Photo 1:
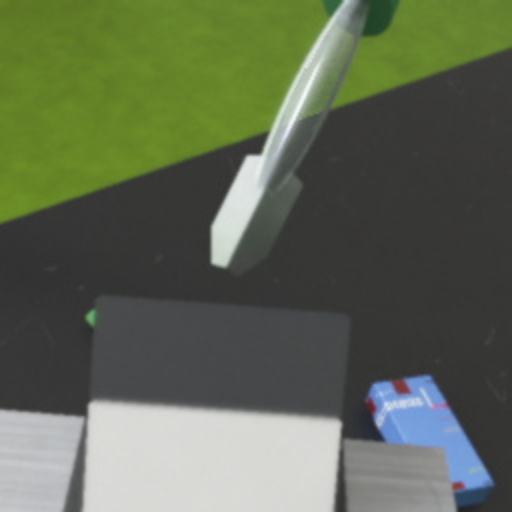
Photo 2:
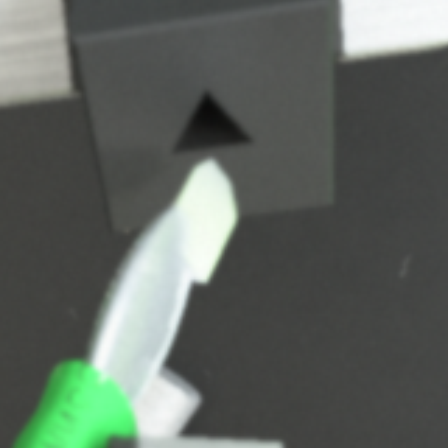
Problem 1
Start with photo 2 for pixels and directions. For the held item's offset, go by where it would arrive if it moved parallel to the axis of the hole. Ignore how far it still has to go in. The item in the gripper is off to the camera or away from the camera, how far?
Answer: Away from the camera, 1 mm.
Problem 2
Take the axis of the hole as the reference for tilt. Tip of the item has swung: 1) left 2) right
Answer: 2
